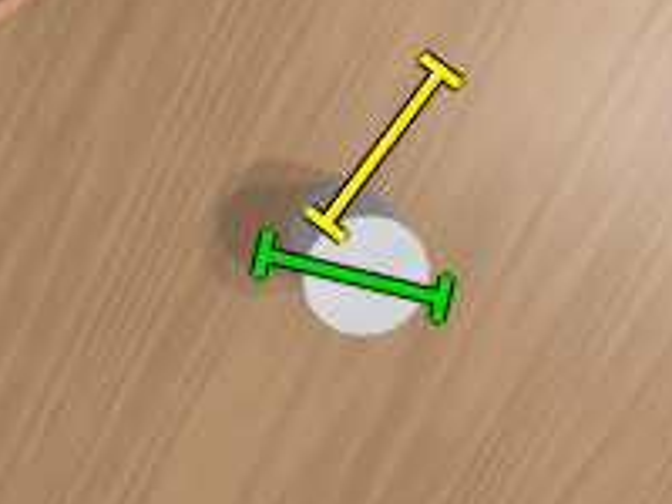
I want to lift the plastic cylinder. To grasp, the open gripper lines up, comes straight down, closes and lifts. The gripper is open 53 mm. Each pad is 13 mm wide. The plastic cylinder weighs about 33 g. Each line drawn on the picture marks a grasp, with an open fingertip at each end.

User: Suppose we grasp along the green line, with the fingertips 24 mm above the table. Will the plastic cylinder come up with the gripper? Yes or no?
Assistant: Yes
